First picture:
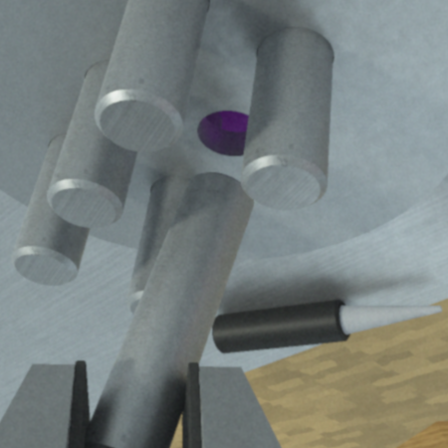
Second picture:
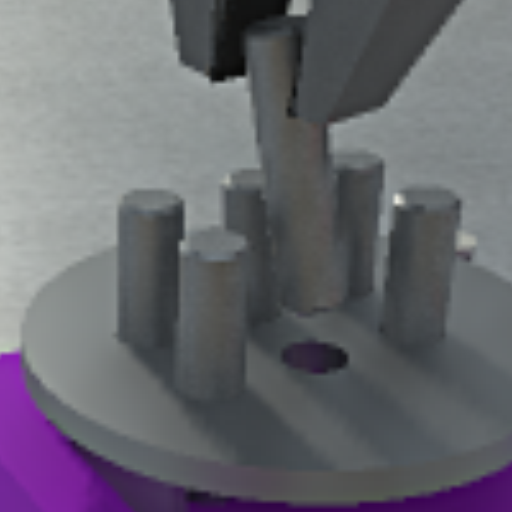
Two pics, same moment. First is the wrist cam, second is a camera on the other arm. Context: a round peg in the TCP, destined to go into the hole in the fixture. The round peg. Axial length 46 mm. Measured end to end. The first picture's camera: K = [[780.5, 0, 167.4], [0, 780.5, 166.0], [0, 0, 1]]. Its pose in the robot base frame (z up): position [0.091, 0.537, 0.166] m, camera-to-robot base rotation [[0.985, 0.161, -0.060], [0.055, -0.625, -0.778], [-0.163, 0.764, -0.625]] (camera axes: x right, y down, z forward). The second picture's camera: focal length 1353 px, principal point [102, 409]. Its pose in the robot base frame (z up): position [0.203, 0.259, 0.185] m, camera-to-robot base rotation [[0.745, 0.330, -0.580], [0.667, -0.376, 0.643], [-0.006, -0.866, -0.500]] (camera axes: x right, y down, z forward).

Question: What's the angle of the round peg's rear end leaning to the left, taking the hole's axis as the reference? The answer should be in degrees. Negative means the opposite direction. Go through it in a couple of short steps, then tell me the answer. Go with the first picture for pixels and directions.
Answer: Tip at [222, 190]
30 mm back along its center line: [160, 355]
If it were straight, that would be at [196, 358]
The difference has a component of 37.1 px to the left
At about 7.06 px/mm, that's 37.1 / 7.06 = 5.3 mm
Its rear end leans asin(5.3 / 30) = 10° that way, so its tip points to the right
Answer: 10
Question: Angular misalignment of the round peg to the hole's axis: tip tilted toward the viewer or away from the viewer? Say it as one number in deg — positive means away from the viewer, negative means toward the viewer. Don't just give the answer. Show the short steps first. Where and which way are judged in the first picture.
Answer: If it were straight, the round peg would be seen about 52° from end-on
It's seen about 57° from end-on
Its rear end leans 57 - 52 = 5° away from the viewer, so its tip points toward the viewer
Answer: -5
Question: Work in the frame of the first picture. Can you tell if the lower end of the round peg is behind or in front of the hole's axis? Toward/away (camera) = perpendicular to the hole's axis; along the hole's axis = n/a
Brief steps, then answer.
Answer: The first picture: tip at [222, 190], hole at [230, 134]
The second picture: tip at [314, 302], hole at [315, 356]
Let g be the gap along the axis, d the offset away from the first picture's camera, and s the offset to the right in the first picture
s ≈ 0.0 mm
In the first picture it looks 9.3 mm out along the axis: 0.75 g + 0.67 d = 9.3
In the second picture it looks 9.1 mm out along the axis: 0.89 g - 0.4 d - 0.24 s = 9.1
Solving: g = 11.0 mm, d = 1.6 mm
Answer: behind
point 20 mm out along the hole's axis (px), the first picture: [216, 229]
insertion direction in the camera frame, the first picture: [0.16, -0.76, 0.62]
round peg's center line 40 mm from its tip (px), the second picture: [283, 65]
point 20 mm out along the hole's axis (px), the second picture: [323, 249]
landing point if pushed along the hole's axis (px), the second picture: [309, 360]
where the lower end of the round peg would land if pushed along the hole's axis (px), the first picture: [229, 140]
